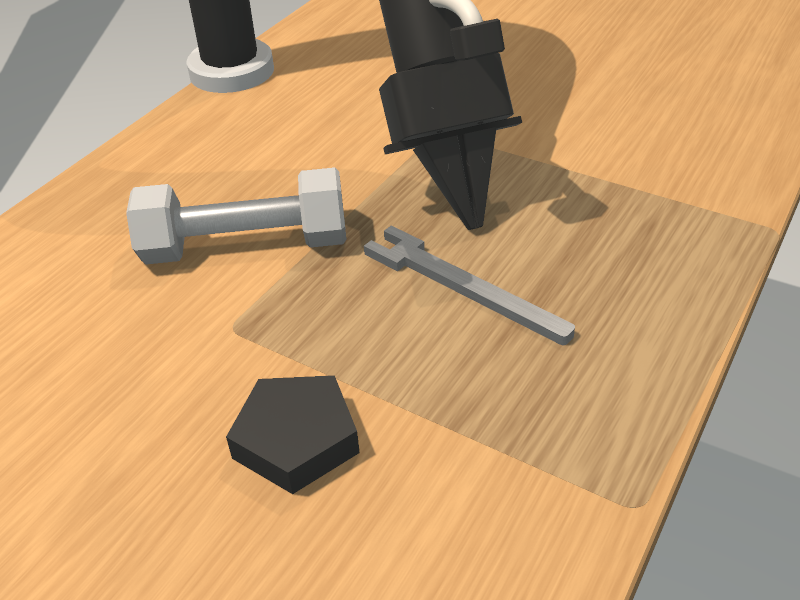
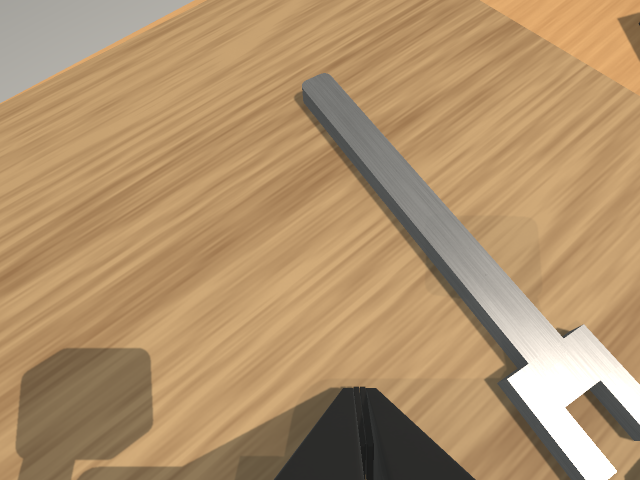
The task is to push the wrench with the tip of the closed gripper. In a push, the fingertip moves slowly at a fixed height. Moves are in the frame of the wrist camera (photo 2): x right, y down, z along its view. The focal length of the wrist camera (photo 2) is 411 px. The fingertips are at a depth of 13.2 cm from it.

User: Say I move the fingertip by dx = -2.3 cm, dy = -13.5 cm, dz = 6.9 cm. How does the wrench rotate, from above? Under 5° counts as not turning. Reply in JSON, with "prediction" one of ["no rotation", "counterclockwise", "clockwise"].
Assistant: {"prediction": "no rotation"}
